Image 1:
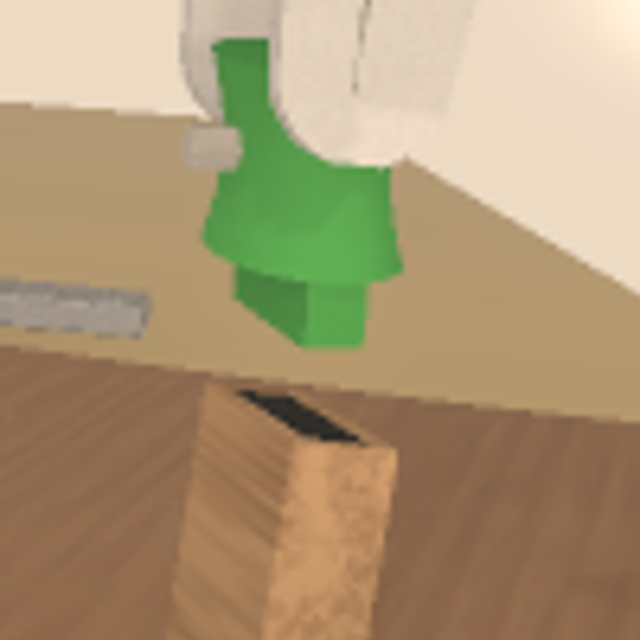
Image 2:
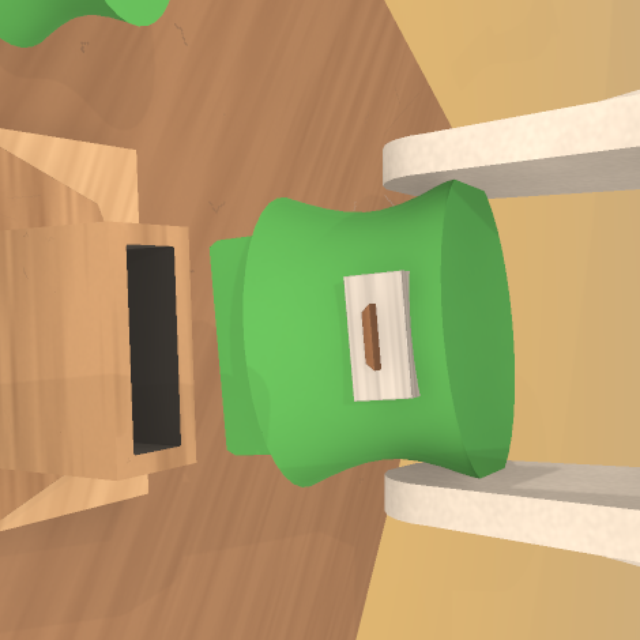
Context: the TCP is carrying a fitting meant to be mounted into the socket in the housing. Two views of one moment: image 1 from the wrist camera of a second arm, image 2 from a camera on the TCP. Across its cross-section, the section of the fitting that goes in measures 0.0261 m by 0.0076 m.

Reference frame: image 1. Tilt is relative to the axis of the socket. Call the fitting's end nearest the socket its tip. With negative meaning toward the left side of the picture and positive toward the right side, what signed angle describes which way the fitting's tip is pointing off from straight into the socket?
+5°

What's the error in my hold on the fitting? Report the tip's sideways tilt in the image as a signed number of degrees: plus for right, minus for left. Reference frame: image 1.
5°

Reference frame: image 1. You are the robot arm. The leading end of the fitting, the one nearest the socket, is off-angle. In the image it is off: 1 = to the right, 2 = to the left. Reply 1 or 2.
1

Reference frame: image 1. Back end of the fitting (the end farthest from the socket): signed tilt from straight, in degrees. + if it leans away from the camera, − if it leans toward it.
-6°

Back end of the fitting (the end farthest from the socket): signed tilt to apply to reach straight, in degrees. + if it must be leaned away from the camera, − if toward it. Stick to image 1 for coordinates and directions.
6°

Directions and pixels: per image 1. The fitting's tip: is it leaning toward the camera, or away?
away

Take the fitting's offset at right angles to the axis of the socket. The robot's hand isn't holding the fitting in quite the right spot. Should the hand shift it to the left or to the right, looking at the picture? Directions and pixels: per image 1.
It should shift it to the right.

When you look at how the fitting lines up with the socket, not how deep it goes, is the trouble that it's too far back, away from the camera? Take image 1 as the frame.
No

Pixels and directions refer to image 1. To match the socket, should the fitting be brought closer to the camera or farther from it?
Farther

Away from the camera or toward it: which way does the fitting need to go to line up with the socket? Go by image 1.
away
